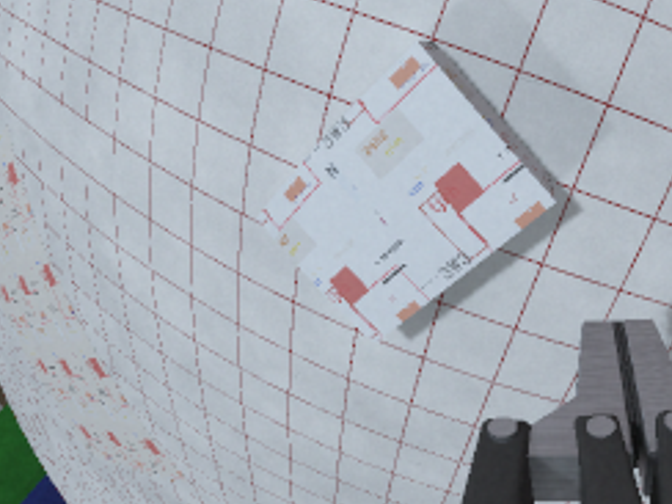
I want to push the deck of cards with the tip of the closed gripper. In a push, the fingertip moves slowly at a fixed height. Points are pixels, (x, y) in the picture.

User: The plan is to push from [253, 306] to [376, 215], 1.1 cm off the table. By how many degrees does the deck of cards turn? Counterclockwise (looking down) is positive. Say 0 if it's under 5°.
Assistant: 0
